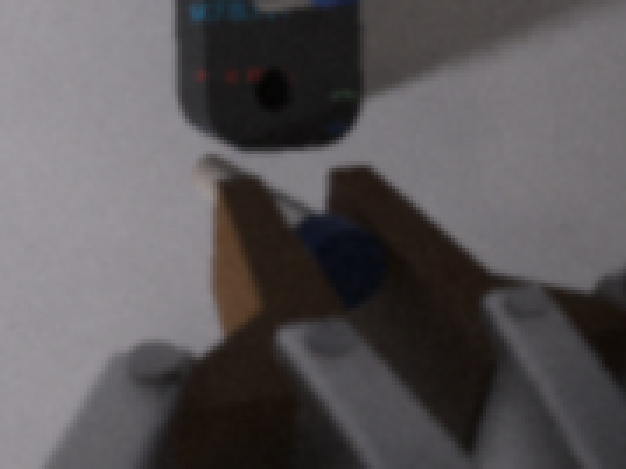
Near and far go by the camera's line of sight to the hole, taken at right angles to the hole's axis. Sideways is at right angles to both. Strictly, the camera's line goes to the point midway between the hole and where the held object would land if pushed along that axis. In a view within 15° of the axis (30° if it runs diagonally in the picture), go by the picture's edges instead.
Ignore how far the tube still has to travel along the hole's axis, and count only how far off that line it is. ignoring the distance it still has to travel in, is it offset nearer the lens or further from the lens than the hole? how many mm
nearer the lens, 7 mm

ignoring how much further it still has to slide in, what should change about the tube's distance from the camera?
make it farther

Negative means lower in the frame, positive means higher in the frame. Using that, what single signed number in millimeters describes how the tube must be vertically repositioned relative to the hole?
+21 mm

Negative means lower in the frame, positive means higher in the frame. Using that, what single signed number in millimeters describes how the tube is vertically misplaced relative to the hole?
-21 mm

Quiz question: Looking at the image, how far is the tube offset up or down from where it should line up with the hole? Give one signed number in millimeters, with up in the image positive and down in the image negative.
-21 mm
